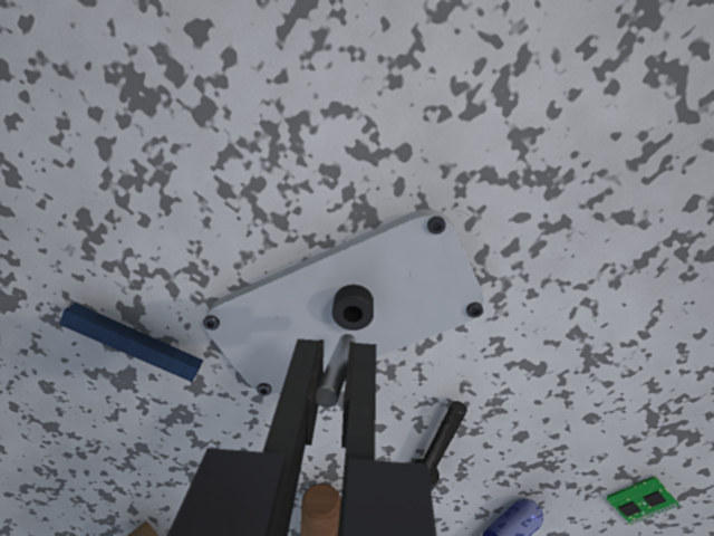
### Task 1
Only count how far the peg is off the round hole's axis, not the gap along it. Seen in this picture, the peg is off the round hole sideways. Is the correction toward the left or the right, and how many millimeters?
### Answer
Toward the right, 1.0 mm

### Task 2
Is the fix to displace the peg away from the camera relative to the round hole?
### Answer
No

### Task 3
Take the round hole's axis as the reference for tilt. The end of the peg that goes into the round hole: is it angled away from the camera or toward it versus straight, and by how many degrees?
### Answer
Away from the camera, 14°

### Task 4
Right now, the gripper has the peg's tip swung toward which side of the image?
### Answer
Right

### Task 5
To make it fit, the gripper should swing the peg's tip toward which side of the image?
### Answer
Left
